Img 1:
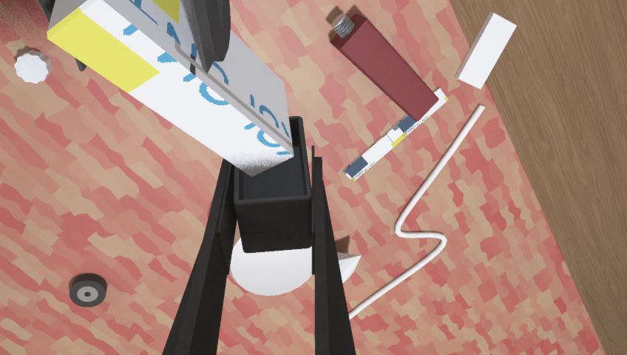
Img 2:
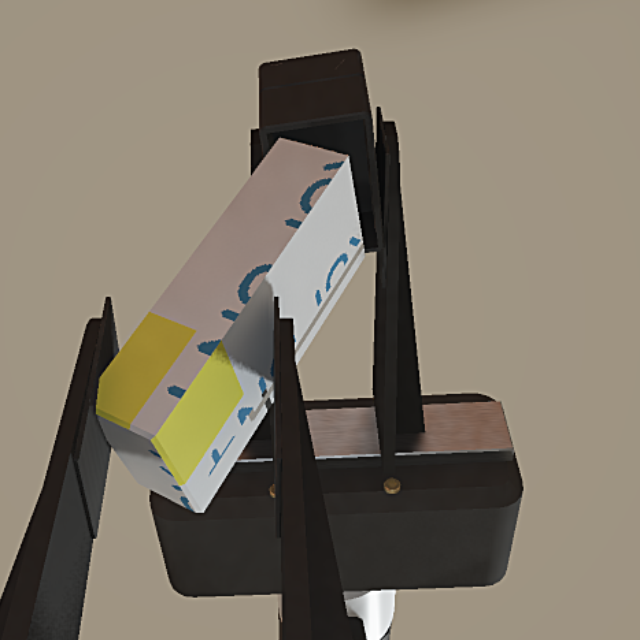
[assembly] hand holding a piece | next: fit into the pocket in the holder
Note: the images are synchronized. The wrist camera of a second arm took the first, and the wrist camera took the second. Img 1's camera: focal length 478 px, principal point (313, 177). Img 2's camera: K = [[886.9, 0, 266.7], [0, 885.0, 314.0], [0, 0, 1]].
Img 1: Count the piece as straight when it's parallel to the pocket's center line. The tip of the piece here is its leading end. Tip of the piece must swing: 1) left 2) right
1
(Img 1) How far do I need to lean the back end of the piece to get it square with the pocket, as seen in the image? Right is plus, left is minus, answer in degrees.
33°
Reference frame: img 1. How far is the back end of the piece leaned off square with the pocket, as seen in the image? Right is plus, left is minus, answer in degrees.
-33°
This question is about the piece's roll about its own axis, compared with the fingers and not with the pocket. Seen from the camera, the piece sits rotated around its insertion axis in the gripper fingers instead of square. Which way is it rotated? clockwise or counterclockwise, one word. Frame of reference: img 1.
counterclockwise
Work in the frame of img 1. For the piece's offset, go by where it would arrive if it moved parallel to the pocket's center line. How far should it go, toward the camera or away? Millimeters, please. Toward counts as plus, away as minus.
+5 mm
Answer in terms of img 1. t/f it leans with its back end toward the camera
true
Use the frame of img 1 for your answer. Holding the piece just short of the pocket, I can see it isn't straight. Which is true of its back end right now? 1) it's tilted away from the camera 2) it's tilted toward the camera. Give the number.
2
